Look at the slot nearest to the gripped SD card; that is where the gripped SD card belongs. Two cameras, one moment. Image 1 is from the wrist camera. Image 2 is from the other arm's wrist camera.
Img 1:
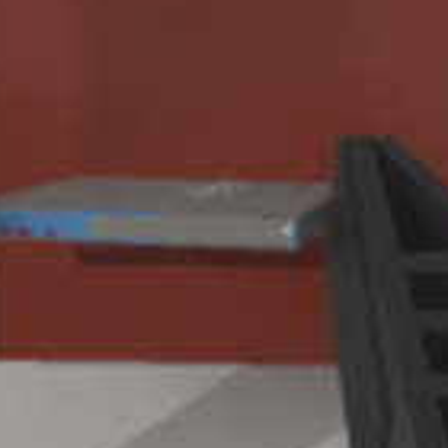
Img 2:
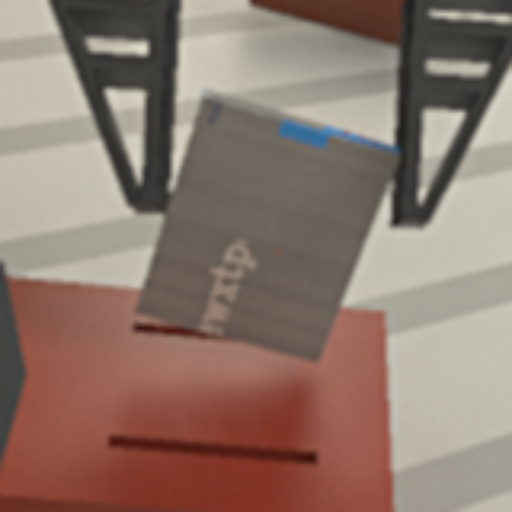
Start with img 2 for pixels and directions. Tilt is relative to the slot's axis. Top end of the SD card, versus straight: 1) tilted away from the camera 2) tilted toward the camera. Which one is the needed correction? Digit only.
1
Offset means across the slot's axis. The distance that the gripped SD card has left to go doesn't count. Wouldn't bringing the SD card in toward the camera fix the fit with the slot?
No
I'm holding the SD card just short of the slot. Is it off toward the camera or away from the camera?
It's off toward the camera.
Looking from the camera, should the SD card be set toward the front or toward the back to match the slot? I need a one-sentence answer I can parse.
It should be set toward the back.
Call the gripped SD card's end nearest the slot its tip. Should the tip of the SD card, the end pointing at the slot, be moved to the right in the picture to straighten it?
Yes
